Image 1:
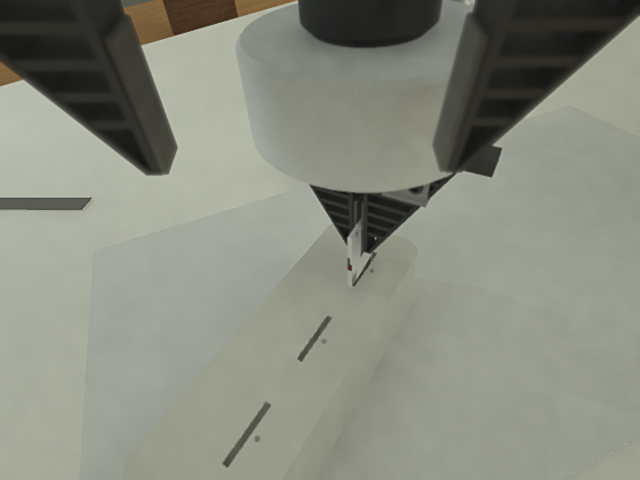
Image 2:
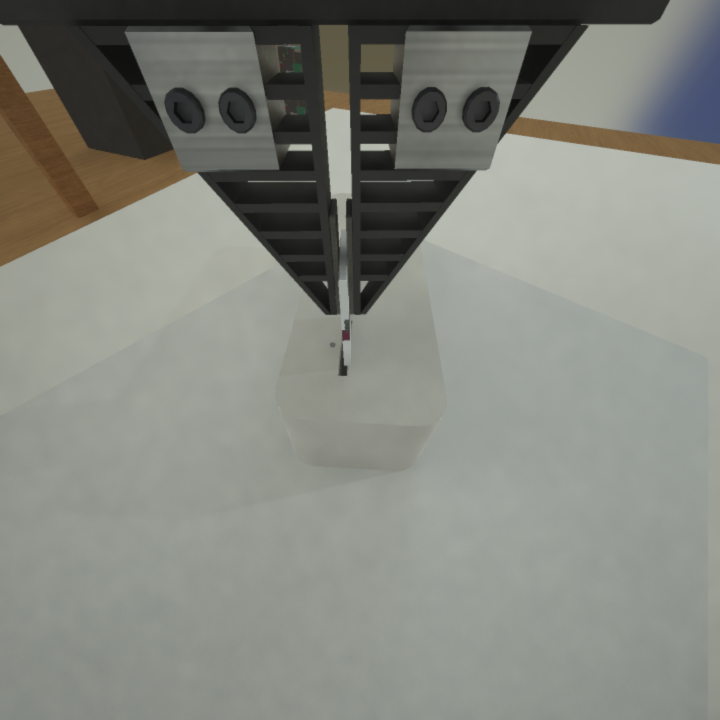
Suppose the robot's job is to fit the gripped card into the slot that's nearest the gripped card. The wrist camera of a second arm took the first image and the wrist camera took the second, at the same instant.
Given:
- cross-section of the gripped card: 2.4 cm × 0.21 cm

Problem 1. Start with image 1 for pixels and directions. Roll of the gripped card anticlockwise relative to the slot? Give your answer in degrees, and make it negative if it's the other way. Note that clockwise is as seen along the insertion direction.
4

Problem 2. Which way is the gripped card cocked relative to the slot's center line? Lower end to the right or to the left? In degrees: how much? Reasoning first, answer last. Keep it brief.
Lower end at (360, 269)
10 mm back along its center line: (360, 255)
If it were straight, that would be at (359, 255)
The difference has a component of 0.9 px to the right
At about 2.14 px/mm, that's 0.9 / 2.14 = 0.4 mm
Its back end leans asin(0.4 / 10) = 2° that way, so its lower end points to the left
Answer: left, 2°

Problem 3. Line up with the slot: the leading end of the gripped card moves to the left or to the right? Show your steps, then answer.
Lower end at (360, 269), slot at (363, 267)
Gap along the axis ≈ 1.1 mm
Pushed straight in, it lands at (360, 271)
Its miss has a component of 3.7 px to the left
Scale that way ≈ 2.05 px/mm
Offset = 3.7 / 2.05 = 1.8 mm
Answer: right

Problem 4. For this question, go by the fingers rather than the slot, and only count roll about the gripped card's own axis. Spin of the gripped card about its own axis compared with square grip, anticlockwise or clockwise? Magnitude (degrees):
0°

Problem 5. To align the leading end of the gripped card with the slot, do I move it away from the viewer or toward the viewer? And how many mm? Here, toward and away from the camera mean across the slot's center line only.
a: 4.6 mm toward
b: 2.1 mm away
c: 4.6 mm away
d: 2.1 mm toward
b

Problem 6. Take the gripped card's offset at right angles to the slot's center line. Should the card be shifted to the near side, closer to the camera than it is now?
No
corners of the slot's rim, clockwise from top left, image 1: (372, 251), (377, 252), (354, 285), (349, 283)
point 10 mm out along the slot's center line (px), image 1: (363, 253)
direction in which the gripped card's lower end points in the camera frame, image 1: [0.05, 0.72, 0.70]
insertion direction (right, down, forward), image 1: [0.09, 0.73, 0.68]
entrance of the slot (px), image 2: (345, 346)
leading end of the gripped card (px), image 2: (347, 338)
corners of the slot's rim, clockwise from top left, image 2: (344, 320), (351, 321), (346, 375), (338, 375)
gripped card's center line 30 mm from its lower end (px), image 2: (343, 259)
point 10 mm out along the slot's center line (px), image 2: (345, 324)
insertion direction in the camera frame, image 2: [-0.05, 0.62, 0.78]
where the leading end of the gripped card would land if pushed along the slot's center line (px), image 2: (347, 340)

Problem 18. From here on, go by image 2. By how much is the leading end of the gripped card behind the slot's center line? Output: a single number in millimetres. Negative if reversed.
2.6

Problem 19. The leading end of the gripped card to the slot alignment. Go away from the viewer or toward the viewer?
toward

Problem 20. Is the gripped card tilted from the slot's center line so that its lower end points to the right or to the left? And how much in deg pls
right, 3°

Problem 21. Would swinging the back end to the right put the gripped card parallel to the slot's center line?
yes
